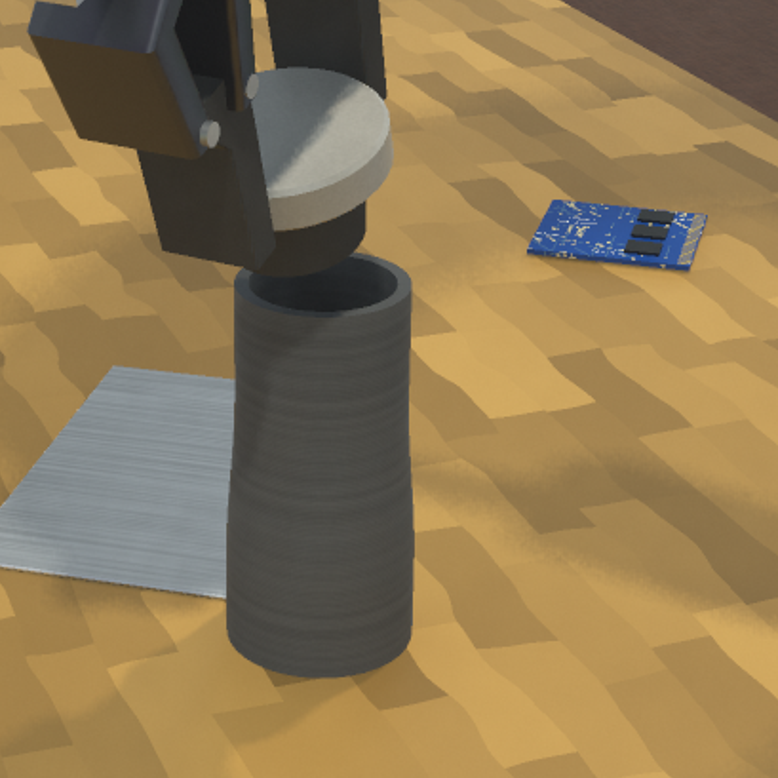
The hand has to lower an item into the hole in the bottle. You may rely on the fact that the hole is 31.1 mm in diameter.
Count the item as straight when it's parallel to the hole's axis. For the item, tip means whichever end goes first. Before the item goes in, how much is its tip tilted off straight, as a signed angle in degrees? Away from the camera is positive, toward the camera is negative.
+16°
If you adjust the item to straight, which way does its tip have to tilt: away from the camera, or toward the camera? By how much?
Toward the camera, 16 degrees
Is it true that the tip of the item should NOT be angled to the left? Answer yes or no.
no
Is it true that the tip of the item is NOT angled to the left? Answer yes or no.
yes
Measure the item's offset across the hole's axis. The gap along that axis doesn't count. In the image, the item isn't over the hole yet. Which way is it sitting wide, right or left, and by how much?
Left, 6 mm
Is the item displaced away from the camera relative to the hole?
No
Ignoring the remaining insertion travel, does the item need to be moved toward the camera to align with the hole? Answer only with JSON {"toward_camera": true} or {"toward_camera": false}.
{"toward_camera": false}
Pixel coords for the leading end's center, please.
[295, 231]
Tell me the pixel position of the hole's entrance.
[322, 282]
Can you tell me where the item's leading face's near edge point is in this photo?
[297, 276]
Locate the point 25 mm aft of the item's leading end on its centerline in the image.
[278, 129]
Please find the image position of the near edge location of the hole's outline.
[323, 311]
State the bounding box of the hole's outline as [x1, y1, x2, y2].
[248, 254, 397, 311]
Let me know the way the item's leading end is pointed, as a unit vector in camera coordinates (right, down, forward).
[0.15, 0.78, 0.61]
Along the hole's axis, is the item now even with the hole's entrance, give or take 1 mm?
no
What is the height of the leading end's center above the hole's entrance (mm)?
16 mm
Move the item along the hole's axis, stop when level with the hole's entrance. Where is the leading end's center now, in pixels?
[294, 303]
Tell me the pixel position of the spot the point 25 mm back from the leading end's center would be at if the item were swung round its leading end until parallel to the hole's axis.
[295, 112]
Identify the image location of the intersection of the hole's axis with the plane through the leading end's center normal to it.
[323, 211]
